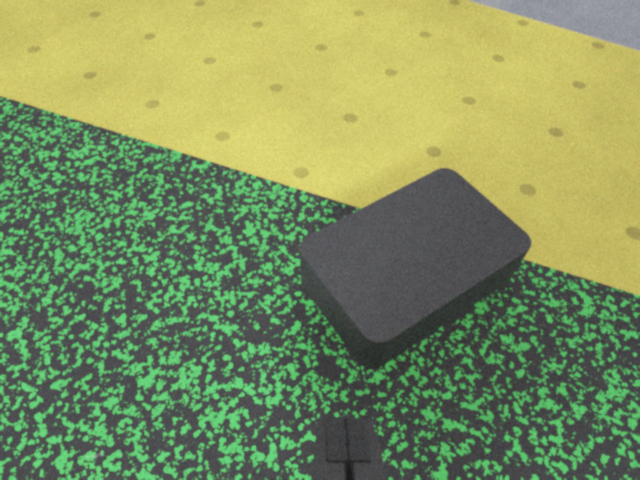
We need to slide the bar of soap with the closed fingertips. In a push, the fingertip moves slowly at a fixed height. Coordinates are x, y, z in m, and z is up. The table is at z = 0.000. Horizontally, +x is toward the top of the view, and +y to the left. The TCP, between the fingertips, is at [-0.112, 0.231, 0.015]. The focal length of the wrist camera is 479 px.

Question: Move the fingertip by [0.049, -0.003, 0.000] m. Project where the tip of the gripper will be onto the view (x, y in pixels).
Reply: [349, 302]

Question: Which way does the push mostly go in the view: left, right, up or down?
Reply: up

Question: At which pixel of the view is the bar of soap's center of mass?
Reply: [411, 260]

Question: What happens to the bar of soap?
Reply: It slides, and turns clockwise by about 10° (seen from above).

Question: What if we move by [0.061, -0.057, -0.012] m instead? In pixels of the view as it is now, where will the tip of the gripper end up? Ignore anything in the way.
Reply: [473, 292]

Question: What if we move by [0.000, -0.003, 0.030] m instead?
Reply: [360, 405]

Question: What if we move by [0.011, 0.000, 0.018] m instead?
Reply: [347, 383]

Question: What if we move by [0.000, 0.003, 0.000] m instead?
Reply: [336, 434]
